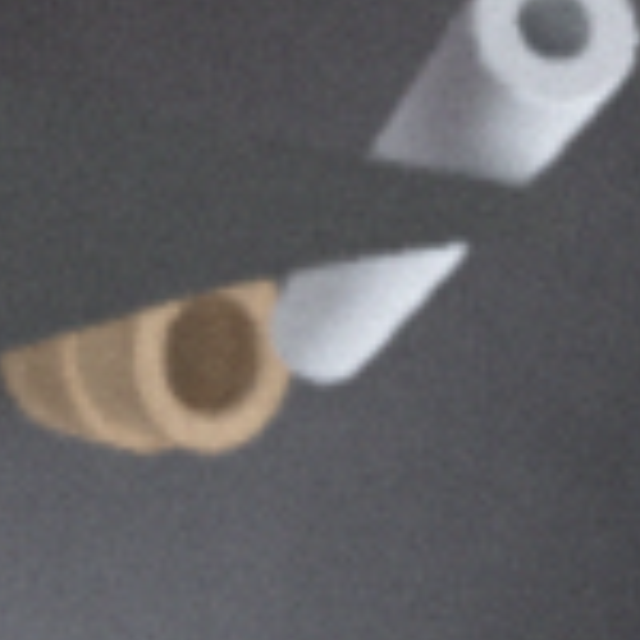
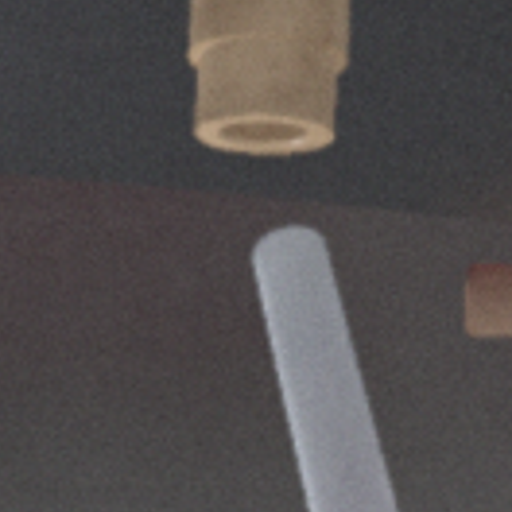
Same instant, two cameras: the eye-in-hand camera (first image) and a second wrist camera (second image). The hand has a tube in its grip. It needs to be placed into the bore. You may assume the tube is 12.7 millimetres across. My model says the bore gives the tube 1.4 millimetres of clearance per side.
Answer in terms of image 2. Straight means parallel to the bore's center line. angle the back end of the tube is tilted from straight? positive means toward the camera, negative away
+32°
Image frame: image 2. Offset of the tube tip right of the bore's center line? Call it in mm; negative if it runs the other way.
5.2
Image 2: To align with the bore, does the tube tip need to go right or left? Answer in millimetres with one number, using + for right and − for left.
-5.2
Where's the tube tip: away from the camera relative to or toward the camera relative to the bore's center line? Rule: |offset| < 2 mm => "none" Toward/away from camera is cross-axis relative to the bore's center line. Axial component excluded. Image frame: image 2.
none
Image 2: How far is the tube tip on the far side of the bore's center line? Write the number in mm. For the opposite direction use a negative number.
-0.9
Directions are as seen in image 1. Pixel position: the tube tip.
(322, 328)
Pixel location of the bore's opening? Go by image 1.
(215, 354)
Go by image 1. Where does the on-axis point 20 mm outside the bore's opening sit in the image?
(311, 371)
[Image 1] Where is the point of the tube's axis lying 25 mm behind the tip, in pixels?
(360, 277)
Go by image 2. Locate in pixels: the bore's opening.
(264, 135)
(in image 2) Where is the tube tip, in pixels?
(289, 252)
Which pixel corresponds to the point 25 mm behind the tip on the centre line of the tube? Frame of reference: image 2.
(316, 363)
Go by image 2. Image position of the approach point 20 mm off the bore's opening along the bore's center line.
(259, 244)
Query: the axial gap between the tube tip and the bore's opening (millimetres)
21.5
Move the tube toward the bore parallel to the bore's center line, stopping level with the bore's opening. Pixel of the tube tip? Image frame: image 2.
(293, 134)
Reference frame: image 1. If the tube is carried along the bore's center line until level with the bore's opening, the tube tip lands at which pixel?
(218, 313)
